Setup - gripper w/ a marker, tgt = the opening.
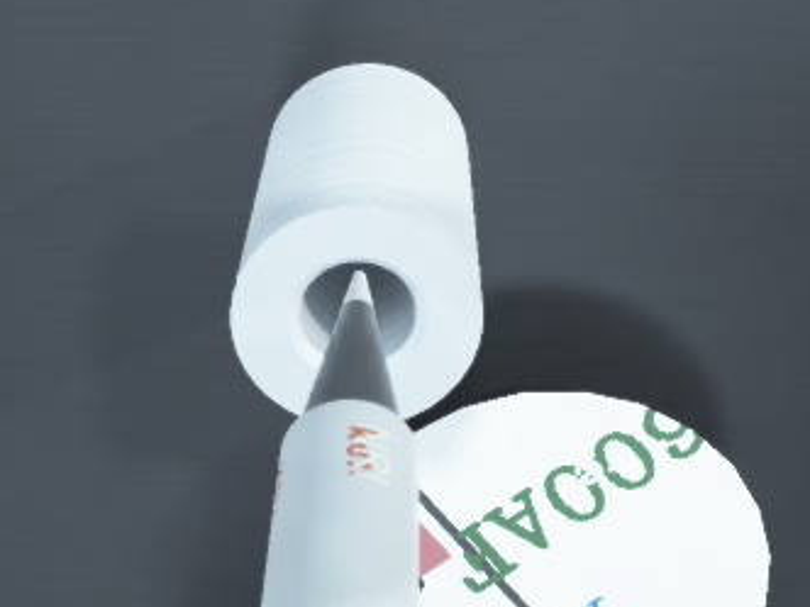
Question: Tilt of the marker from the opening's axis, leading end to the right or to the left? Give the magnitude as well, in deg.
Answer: 0 degrees
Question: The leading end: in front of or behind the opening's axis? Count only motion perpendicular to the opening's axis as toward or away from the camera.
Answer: in front
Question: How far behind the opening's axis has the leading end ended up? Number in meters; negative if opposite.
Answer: -0.0109
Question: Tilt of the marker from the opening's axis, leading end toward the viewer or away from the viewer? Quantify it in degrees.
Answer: 4 degrees toward
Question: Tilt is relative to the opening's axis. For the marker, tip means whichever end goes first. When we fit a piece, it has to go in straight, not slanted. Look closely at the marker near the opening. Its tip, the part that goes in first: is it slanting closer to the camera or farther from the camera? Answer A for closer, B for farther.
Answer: A
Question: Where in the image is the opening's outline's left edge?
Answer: [298, 316]
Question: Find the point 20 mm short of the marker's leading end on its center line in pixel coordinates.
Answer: [352, 394]
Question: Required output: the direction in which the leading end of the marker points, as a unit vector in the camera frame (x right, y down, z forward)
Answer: [-0.05, -0.36, 0.93]
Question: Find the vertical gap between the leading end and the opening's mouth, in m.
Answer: 0.0091
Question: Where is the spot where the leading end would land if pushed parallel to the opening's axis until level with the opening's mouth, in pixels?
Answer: [362, 235]
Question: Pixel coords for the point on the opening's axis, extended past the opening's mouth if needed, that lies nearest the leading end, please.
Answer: [354, 363]
